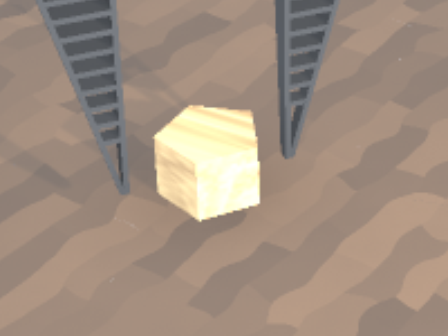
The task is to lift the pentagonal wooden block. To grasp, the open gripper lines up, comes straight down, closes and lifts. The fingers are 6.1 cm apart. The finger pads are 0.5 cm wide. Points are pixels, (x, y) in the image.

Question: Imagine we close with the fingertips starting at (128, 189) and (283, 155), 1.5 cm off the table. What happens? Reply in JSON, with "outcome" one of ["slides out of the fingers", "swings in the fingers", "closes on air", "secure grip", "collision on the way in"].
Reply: {"outcome": "secure grip"}
